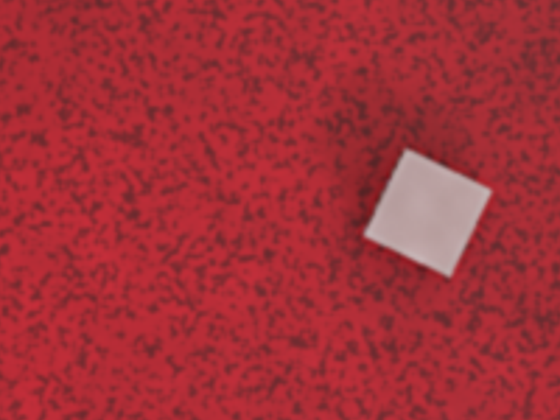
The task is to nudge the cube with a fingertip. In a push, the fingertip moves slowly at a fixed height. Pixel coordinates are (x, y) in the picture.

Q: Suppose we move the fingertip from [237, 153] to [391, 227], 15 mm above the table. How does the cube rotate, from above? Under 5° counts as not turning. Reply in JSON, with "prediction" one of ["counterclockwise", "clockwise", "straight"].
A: {"prediction": "counterclockwise"}

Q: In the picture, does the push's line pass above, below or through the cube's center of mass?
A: Below it

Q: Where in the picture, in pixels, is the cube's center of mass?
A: [424, 212]
